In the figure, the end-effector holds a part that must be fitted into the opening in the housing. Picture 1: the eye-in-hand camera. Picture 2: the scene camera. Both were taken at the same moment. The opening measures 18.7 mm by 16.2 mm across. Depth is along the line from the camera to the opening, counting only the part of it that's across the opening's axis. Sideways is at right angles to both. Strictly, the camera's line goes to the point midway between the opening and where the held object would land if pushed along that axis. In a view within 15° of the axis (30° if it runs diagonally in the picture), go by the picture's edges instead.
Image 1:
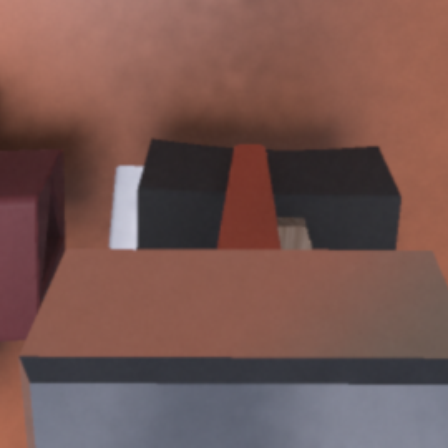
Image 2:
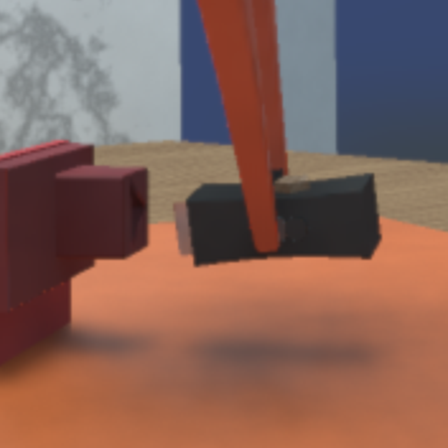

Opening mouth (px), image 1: [53, 235]
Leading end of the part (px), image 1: [116, 204]
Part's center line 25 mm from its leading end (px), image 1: [238, 208]
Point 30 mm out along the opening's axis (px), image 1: [206, 227]
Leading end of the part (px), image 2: [180, 225]
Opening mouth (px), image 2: [136, 212]
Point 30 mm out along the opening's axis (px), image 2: [240, 214]
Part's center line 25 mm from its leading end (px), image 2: [265, 220]
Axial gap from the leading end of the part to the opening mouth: 12 mm
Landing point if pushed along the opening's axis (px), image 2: [140, 224]
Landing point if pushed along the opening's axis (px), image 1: [57, 207]
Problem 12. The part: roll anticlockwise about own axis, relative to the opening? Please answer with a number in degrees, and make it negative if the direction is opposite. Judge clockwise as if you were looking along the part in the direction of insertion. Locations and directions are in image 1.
+8
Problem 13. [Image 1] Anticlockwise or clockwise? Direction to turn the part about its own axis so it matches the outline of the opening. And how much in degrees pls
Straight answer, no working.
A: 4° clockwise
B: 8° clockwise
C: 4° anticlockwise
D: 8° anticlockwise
B
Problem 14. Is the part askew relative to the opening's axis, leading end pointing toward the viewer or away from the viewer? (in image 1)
Away
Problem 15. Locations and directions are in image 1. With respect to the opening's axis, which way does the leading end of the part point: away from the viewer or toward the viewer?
Away
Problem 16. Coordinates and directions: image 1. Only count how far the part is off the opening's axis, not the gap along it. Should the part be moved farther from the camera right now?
No
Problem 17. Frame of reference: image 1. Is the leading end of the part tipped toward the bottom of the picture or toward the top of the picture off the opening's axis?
Up
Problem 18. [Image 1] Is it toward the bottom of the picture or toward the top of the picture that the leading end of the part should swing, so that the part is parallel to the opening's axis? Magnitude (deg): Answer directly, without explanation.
Down, 4°
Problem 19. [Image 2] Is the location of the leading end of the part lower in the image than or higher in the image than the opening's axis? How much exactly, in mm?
Lower, 3 mm
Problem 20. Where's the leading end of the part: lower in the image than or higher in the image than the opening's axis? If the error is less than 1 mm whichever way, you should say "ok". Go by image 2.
Lower
